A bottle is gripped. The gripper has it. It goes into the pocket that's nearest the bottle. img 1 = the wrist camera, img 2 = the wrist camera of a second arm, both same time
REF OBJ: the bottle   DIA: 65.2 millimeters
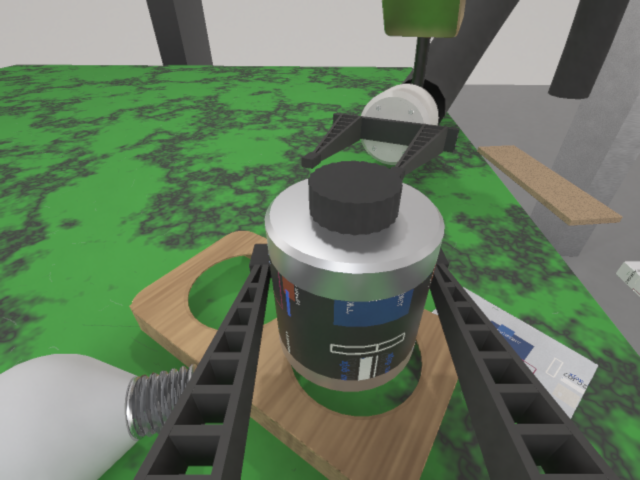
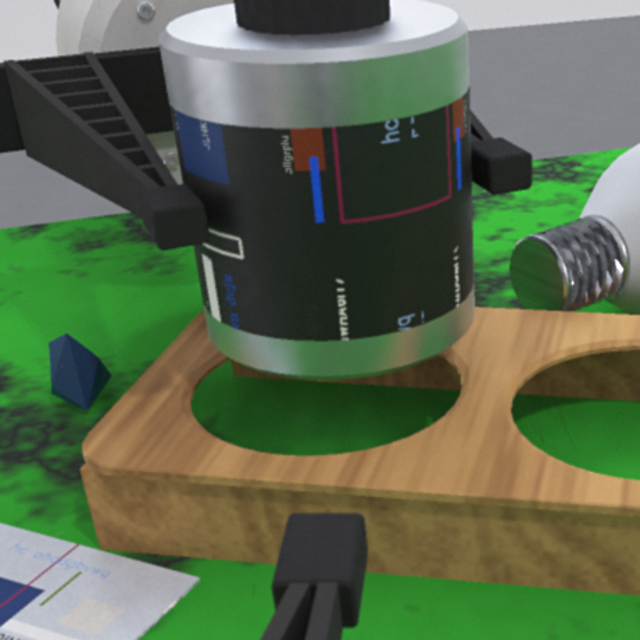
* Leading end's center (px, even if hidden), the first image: (345, 330)
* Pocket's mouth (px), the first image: (355, 348)
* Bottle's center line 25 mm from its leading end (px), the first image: (347, 294)
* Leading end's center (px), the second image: (343, 323)
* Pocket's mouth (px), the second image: (327, 382)
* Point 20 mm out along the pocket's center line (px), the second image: (319, 308)
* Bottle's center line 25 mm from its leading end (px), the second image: (333, 225)
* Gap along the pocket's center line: 15.0 mm
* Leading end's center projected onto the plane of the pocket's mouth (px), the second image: (348, 377)
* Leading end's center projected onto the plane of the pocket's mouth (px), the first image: (344, 348)
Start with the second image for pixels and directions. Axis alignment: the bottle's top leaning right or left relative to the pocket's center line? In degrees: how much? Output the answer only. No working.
0°
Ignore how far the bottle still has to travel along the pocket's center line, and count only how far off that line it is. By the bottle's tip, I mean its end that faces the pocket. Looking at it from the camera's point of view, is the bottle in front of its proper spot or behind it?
behind
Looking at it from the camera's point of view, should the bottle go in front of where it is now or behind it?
front
